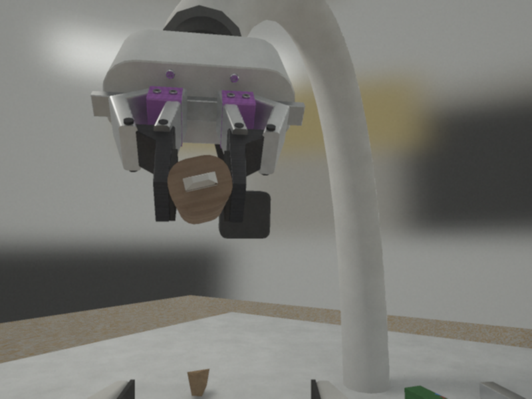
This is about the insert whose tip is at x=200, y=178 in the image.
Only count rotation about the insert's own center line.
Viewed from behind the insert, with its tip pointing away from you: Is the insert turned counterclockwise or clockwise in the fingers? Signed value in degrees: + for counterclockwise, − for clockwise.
-14

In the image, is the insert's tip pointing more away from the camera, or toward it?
Toward

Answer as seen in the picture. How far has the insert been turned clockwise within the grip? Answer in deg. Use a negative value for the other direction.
-14

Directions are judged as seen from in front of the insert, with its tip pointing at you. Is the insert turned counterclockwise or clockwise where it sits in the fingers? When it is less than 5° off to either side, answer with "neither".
Counterclockwise

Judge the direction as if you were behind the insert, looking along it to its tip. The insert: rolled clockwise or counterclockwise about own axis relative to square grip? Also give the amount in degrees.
14° clockwise
